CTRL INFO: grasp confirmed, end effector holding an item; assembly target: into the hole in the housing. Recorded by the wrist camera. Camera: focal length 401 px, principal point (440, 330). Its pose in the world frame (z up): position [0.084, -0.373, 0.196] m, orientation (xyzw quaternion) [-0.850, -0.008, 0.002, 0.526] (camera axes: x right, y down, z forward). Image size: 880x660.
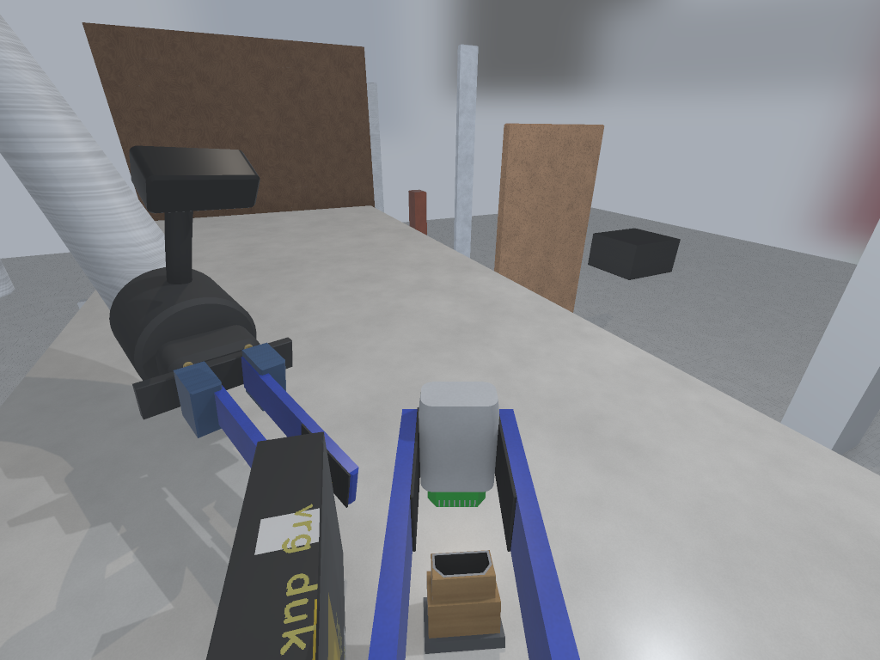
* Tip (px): (456, 496)

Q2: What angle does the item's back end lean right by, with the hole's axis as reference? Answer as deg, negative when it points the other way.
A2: 1
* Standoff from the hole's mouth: 35.8 mm

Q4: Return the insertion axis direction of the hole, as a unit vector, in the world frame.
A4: [0.02, -0.23, -0.97]
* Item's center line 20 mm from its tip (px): (457, 458)

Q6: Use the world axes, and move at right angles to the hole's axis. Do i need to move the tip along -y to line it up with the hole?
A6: No
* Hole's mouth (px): (462, 563)

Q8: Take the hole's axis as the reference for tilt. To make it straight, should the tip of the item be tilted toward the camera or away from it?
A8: The tip should be tilted 12° toward the camera.

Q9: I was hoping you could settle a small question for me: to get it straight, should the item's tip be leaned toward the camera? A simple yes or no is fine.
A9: Yes

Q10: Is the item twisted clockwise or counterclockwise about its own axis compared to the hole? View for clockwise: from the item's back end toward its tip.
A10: Clockwise

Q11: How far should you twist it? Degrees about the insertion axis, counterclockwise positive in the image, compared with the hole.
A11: +4
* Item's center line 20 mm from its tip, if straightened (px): (456, 451)

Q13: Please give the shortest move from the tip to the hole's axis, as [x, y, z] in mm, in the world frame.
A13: [2.5, 3.8, -0.8]
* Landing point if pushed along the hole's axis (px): (456, 571)

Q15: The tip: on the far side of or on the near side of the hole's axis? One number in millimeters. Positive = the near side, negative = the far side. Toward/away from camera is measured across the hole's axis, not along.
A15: 3.9

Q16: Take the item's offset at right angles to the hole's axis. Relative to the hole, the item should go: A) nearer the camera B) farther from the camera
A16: B
